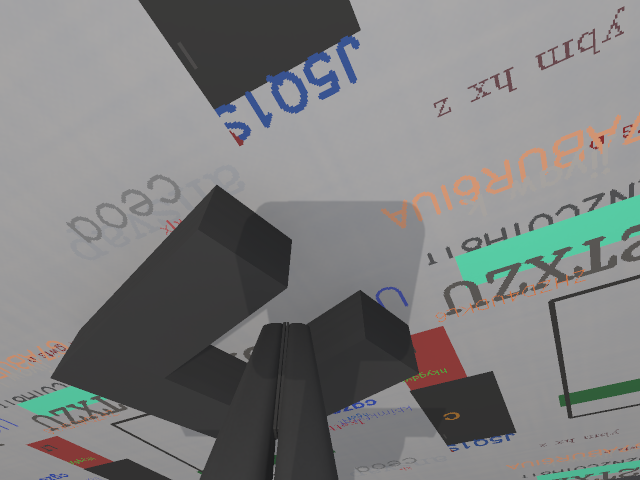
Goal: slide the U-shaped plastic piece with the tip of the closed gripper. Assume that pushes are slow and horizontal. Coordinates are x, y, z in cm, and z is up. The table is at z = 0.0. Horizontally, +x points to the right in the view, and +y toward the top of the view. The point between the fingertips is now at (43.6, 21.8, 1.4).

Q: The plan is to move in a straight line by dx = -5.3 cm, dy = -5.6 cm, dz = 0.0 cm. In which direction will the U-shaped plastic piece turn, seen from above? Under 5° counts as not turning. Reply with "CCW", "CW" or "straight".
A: straight

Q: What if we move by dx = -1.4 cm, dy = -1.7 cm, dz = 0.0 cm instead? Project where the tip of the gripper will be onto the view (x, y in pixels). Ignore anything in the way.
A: (246, 358)

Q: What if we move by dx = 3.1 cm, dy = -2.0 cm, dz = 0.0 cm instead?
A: (381, 364)
